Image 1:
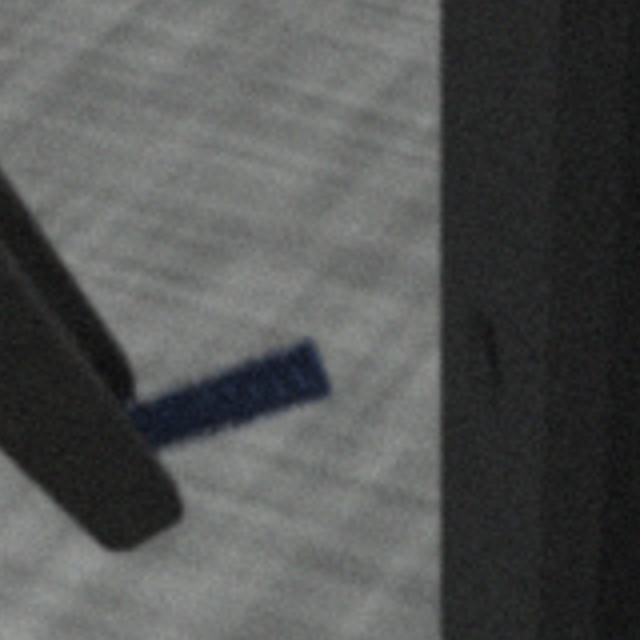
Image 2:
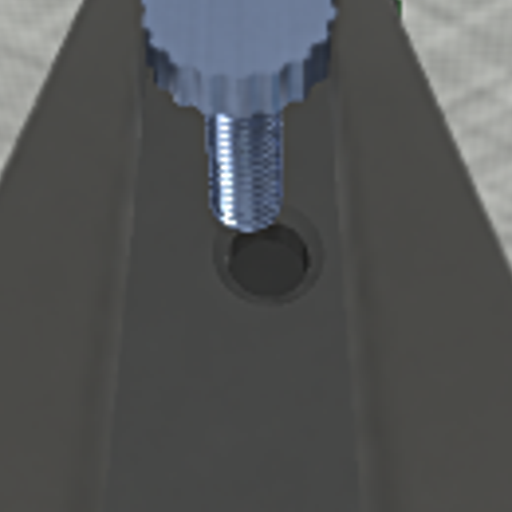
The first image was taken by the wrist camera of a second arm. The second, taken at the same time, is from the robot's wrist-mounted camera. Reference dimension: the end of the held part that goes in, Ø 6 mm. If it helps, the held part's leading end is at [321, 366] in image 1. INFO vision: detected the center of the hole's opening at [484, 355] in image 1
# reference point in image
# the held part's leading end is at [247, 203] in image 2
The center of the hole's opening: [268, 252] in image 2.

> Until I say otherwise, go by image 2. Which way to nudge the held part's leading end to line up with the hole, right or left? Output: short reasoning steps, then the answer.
Tip at [247, 203], hole at [268, 252]
Gap along the axis ≈ 15.4 mm
Pushed straight in, it lands at [245, 281]
Its miss has a component of 22.1 px left
Scale that way ≈ 11.1 px/mm
Offset = 22.1 / 11.1 = 2.0 mm
Answer: Right
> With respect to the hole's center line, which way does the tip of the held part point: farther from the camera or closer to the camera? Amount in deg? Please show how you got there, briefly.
If it were straight, the held part would be seen about 26° from end-on
It's seen about 38° from end-on
Its back end leans 38 - 26 = 12° farther from the camera, so its tip points closer to the camera
Answer: 12 degrees closer
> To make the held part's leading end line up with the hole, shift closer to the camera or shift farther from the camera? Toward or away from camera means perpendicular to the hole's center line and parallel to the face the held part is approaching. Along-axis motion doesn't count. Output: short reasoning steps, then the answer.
Image 2: tip at [247, 203], hole at [268, 252]
Image 1: tip at [321, 366], hole at [484, 355]
Let g be the gap along the axis, d the offset away from image 2's camera, and s the offset to the right in image 2
s ≈ -2.0 mm
In image 2 it looks 3.8 mm out along the axis: 0.42 g + 0.91 d + 0.01 s = 3.8
In image 1 it looks 14.0 mm out along the axis: 0.97 g + 0.16 d + 0.2 s = 14.0
Solving: g = 15.3 mm, d = -2.9 mm
Answer: Farther
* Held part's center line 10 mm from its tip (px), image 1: [211, 405]
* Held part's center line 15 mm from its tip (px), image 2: [241, 80]
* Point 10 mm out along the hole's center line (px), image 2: [270, 202]
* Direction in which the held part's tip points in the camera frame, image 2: [0.05, 0.77, 0.63]
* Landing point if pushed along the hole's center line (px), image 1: [491, 342]
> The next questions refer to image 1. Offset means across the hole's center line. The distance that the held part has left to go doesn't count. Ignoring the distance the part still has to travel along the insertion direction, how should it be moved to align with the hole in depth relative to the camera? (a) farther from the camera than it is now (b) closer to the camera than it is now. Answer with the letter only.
a
